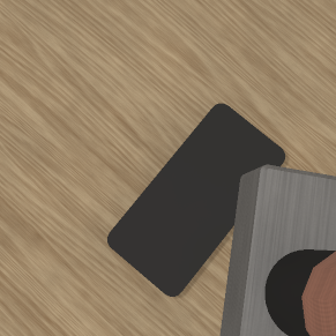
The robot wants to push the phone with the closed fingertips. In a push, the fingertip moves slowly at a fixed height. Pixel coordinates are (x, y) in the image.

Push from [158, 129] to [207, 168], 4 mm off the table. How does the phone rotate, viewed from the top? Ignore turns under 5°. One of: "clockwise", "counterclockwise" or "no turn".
clockwise
